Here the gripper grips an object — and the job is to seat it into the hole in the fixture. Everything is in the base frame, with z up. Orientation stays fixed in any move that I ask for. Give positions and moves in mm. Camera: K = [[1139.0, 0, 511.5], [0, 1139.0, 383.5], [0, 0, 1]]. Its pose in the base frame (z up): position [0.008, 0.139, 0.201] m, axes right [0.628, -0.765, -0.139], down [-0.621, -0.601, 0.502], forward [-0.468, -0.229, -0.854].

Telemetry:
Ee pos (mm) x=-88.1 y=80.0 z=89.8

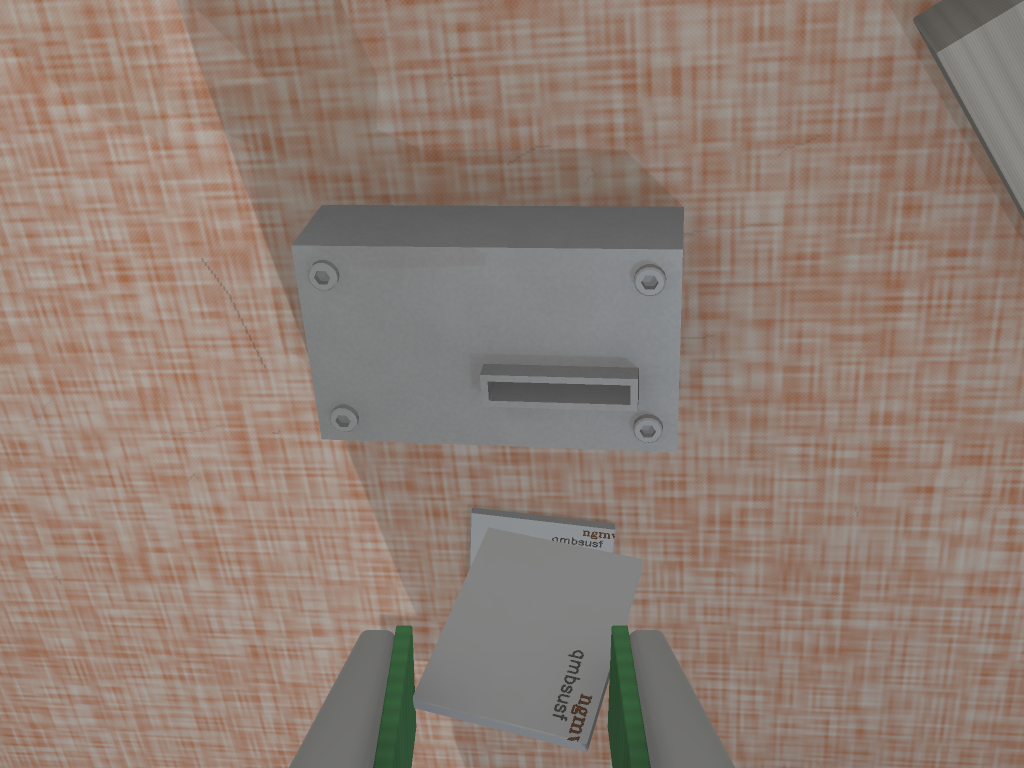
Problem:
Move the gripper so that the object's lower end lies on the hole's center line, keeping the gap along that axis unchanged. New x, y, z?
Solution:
x=-90.4 y=85.1 z=89.8
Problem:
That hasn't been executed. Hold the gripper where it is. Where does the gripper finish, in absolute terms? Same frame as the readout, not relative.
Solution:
x=-88.1 y=80.0 z=89.8
